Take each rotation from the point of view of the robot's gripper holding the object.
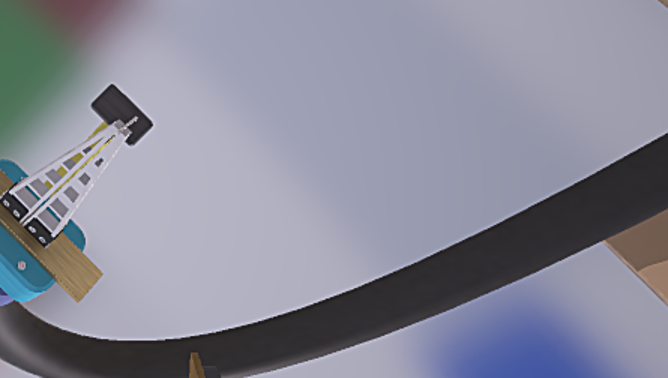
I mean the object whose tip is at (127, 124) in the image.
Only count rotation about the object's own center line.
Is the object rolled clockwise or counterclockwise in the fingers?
counterclockwise
